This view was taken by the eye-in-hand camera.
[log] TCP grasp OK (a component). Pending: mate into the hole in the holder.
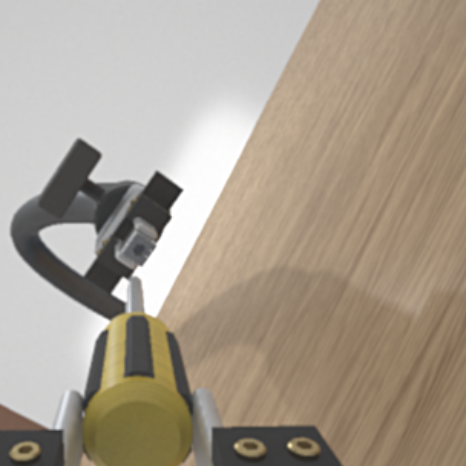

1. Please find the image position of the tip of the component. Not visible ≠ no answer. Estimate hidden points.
[135, 282]

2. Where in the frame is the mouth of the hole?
[139, 250]

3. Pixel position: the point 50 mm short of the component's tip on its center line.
[135, 313]

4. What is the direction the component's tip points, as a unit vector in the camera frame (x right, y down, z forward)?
[0.00, -0.18, 0.98]

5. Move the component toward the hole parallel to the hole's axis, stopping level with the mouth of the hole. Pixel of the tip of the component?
[130, 259]

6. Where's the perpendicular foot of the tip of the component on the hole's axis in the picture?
[145, 271]

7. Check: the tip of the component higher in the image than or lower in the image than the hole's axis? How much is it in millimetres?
lower, 5.1 mm

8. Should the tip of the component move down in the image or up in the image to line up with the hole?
up

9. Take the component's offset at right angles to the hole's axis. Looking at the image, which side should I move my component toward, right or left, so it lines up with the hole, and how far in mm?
Right, 5.1 mm

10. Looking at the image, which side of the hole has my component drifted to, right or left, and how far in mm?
Left, 5.1 mm

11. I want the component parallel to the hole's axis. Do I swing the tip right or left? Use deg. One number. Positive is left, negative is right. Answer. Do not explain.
3

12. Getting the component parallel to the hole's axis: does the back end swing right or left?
right

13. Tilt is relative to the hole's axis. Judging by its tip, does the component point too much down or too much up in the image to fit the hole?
down

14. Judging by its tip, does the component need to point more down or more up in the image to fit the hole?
up
